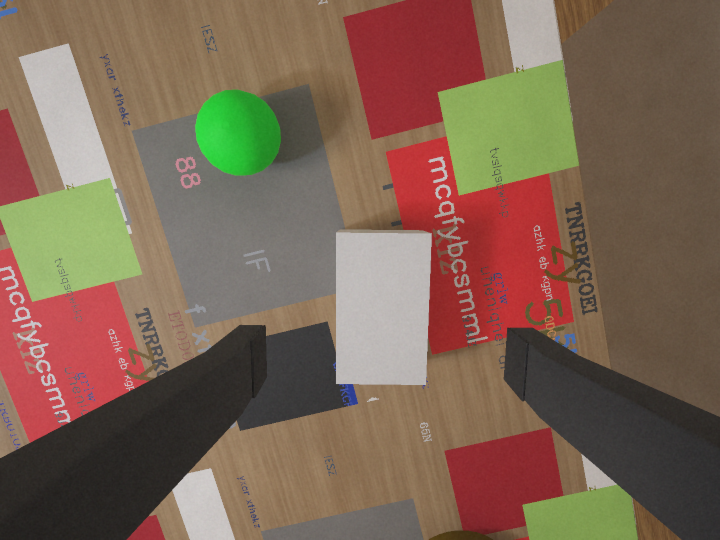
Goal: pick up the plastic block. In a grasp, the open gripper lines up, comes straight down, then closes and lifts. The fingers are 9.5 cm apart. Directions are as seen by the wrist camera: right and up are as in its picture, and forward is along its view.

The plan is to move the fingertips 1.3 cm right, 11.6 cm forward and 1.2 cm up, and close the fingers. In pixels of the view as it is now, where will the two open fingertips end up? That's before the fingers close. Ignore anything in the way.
(324, 299) and (461, 300)

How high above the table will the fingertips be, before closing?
1.5 cm

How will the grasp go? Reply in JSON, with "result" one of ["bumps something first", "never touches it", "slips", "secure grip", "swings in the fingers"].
{"result": "secure grip"}

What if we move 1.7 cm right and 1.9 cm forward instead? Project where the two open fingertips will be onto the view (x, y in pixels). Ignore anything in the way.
(315, 342) and (528, 344)

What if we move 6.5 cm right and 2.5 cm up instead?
(428, 289) and (667, 291)

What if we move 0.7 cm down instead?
(266, 369) and (505, 371)

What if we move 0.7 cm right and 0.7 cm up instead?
(282, 333) and (521, 335)

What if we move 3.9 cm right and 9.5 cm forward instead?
(362, 320) and (511, 321)

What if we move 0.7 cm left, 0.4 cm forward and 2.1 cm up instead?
(250, 299) and (483, 301)

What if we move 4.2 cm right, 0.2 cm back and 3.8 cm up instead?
(371, 255) and (612, 257)

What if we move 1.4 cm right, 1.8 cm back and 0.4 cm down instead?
(293, 372) and (562, 375)
